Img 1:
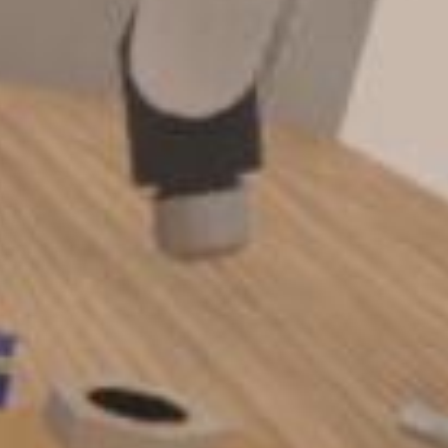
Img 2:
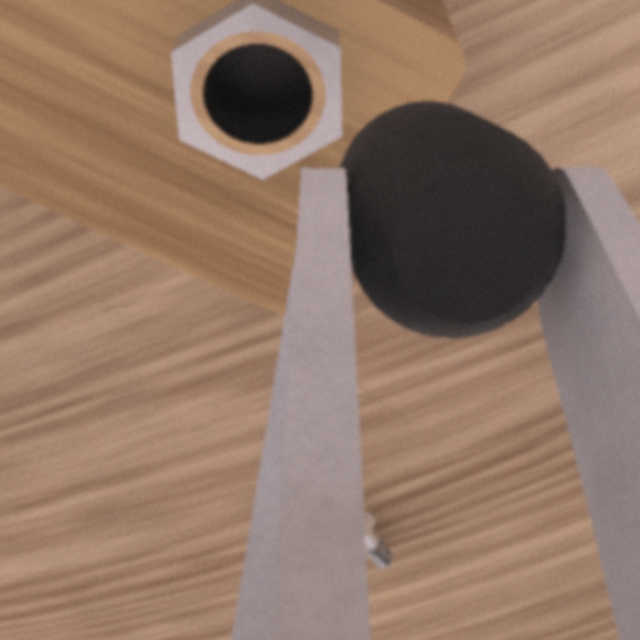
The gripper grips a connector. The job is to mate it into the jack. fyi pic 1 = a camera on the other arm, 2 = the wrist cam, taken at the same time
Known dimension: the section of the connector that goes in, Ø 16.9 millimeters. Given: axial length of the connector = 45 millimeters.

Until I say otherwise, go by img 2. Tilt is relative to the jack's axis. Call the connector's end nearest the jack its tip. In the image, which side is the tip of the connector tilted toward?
Left
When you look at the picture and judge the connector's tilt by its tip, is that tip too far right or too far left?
The tip is too far left.
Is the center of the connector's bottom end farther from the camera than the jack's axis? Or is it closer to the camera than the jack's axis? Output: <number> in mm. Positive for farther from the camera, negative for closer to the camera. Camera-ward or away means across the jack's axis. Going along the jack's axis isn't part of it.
2.3
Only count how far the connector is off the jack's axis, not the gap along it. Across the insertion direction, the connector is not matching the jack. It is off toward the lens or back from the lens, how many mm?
Back from the lens, 2.3 mm.
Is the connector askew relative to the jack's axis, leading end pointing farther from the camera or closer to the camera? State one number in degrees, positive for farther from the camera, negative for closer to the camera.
20
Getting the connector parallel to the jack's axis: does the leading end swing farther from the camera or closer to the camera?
closer
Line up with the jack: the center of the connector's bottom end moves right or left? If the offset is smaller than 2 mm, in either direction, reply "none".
left
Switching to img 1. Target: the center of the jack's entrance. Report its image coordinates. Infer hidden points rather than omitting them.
[137, 405]
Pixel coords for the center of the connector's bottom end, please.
[205, 256]
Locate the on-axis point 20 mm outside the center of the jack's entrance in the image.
[165, 293]
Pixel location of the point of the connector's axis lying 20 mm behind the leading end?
[194, 142]
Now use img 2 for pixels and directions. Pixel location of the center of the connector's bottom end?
[412, 173]
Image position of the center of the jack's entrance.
[257, 95]
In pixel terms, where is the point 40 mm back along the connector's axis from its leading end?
[462, 236]
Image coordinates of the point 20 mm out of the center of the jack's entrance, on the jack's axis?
[249, 153]
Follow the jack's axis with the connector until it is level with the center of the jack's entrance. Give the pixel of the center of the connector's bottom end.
[400, 104]
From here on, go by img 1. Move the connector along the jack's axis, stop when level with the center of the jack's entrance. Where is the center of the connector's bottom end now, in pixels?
[174, 378]
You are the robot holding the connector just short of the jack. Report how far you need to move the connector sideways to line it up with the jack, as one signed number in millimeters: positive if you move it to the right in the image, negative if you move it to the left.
-5.0 mm
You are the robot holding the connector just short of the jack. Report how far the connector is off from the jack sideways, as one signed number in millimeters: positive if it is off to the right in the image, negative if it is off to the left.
+5.0 mm
